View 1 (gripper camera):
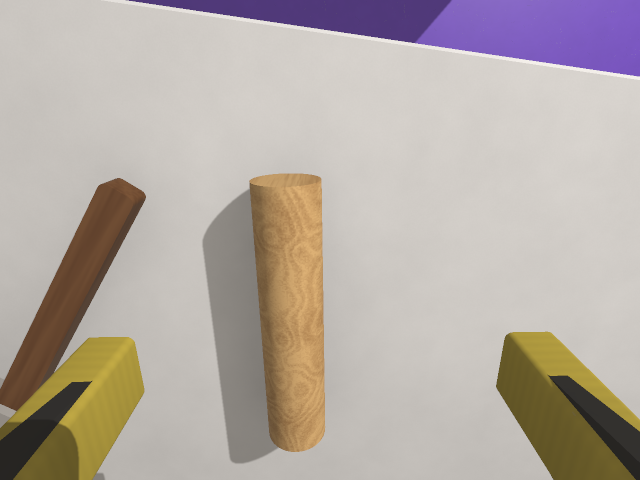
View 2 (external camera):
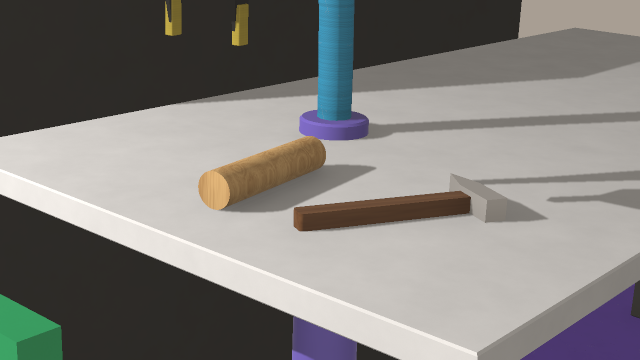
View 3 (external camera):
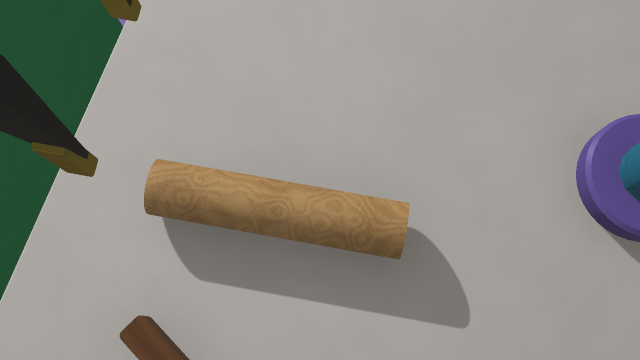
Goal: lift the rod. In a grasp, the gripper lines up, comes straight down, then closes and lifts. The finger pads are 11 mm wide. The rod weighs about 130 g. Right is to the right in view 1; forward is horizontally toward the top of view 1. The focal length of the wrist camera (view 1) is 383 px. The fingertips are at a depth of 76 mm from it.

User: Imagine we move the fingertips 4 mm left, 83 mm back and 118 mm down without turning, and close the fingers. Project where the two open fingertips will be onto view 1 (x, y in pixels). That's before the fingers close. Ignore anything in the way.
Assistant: (248, 352) and (374, 351)

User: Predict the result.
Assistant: The fingers miss it, and close on air.

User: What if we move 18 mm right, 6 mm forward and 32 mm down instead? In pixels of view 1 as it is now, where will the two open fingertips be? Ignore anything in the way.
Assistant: (255, 271) and (516, 268)

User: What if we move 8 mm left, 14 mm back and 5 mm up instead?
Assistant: (102, 442) and (461, 438)
